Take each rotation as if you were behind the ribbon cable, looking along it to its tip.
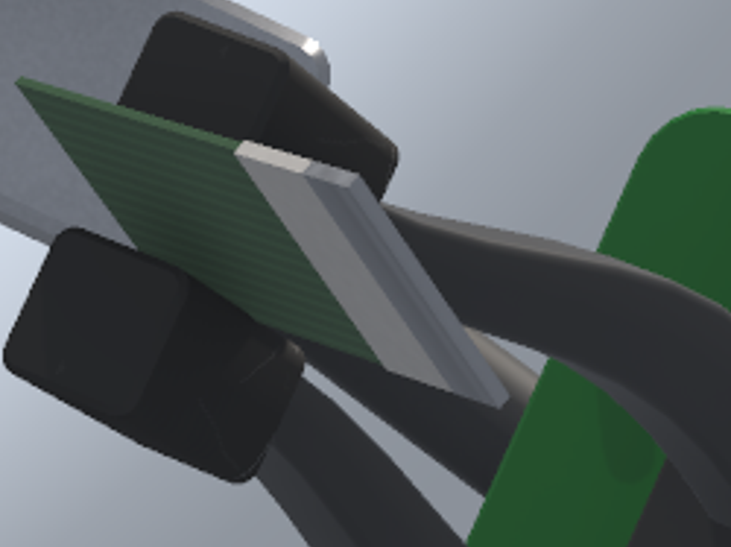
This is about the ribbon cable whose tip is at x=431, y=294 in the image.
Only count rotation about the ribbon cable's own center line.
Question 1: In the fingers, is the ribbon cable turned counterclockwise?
yes

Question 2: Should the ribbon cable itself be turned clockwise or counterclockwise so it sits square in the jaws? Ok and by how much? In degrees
21° clockwise
